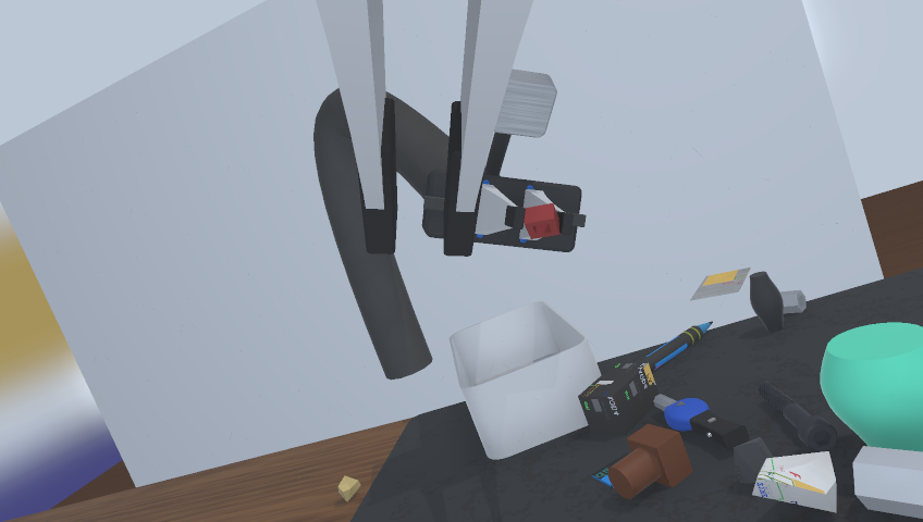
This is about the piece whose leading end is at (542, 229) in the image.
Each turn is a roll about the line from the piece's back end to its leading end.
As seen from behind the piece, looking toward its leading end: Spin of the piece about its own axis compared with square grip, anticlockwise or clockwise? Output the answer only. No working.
clockwise
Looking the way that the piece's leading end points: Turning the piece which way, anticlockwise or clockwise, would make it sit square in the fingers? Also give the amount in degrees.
anticlockwise, 28 degrees
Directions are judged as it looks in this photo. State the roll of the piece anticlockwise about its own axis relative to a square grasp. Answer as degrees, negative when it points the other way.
28
